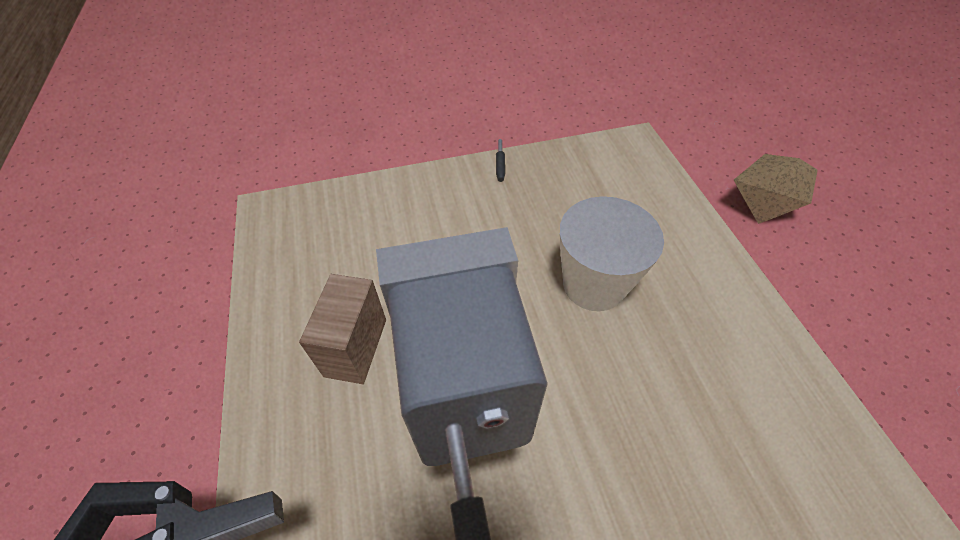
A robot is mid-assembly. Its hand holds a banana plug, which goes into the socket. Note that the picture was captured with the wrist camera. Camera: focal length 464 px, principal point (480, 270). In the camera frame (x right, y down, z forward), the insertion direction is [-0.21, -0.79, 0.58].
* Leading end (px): (452, 425)
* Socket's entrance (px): (493, 423)
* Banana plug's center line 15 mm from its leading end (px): (464, 488)
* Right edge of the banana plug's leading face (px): (458, 424)
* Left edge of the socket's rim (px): (487, 424)
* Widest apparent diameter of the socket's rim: 13 px
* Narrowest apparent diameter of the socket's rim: 4 px
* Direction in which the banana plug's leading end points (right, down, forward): [-0.21, -0.76, 0.61]
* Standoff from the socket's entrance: 9.2 mm
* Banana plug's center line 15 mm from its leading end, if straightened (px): (464, 489)
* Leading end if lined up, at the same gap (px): (500, 451)
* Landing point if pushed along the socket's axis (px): (446, 391)
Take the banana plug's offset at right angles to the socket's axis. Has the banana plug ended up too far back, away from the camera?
No
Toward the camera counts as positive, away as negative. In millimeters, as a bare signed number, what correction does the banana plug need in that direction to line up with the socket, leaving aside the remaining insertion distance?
-35.4
